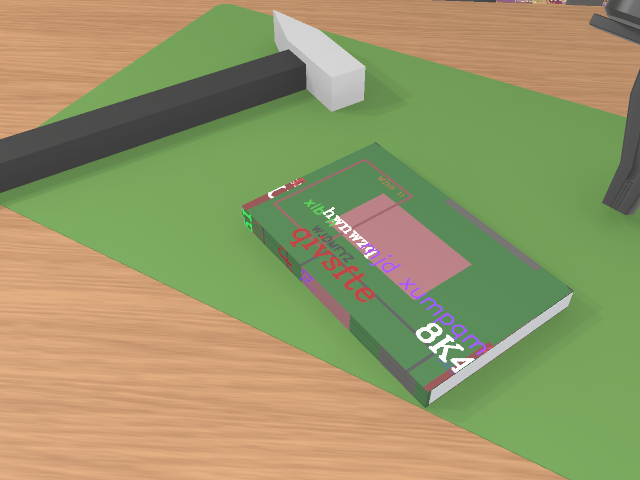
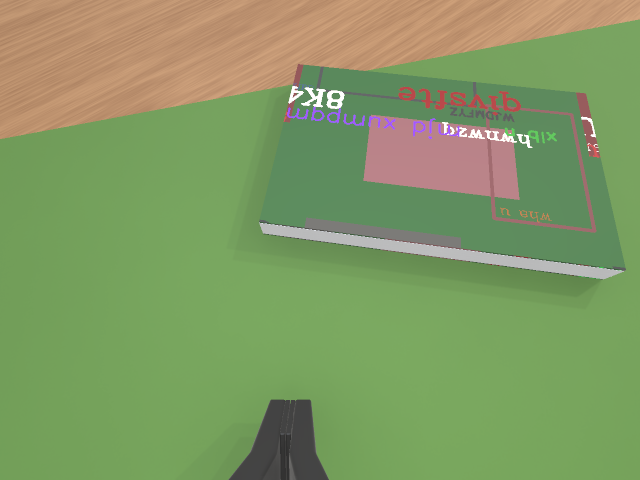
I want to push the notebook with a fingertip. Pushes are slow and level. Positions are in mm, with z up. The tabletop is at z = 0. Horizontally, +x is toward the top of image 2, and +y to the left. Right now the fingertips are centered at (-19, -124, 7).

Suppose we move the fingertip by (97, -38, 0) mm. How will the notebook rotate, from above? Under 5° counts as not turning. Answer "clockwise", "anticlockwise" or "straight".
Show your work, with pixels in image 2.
The push goes from (290, 425) to (383, 175).
In image 2, it goes mostly up.
The center of mass is at (433, 160).
The push's line passes left of the center of mass.
Pushing up, left of the center of mass, turns it clockwise.
Answer: clockwise

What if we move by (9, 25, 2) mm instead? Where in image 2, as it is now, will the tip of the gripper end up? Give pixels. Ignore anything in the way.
(215, 394)
